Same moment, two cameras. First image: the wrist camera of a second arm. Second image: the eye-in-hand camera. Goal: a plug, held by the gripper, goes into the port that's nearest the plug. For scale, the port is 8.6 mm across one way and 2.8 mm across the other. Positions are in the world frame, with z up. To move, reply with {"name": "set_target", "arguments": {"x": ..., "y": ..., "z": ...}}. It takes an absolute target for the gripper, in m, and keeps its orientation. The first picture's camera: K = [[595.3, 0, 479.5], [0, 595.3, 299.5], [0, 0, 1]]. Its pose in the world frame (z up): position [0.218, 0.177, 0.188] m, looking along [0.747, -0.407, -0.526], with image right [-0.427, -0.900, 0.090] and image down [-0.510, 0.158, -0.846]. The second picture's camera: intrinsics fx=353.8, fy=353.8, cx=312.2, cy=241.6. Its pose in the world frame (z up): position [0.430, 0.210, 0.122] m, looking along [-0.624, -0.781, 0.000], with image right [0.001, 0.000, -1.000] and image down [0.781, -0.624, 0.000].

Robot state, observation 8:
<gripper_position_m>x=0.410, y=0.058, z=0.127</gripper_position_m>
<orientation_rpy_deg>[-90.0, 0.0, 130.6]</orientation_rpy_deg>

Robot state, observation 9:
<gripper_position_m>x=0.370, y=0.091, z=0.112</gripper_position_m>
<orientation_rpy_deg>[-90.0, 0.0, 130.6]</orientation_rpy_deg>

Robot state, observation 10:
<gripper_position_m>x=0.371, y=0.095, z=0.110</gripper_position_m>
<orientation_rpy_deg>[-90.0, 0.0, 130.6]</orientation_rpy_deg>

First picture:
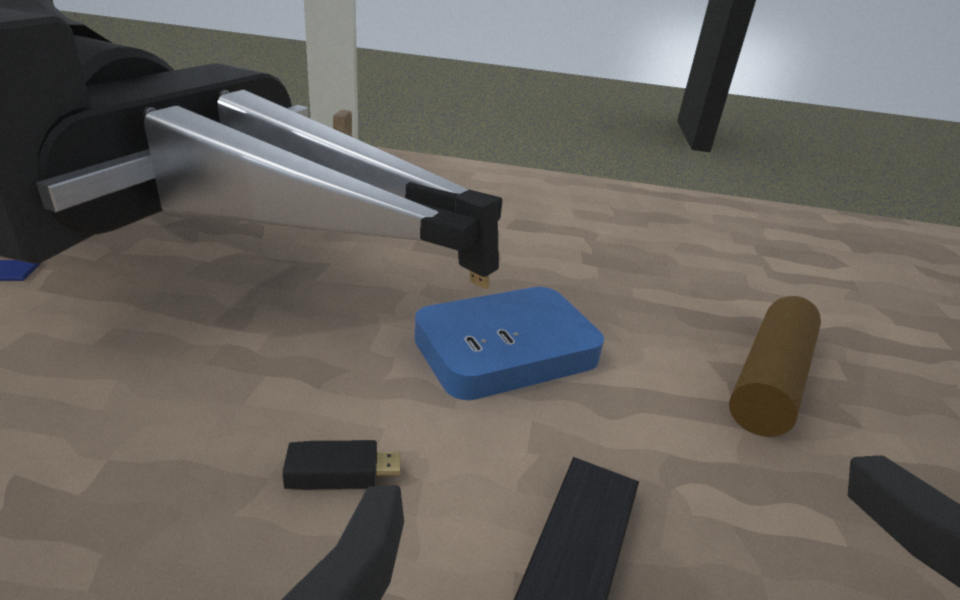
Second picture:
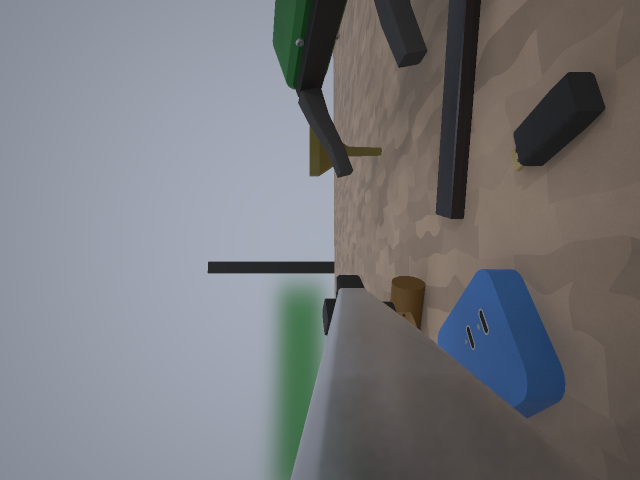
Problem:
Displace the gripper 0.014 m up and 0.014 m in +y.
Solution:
{"name": "set_target", "arguments": {"x": 0.371, "y": 0.109, "z": 0.124}}

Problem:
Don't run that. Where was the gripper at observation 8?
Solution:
x=0.410, y=0.058, z=0.127

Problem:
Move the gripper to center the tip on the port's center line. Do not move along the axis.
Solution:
{"name": "set_target", "arguments": {"x": 0.371, "y": 0.095, "z": 0.110}}
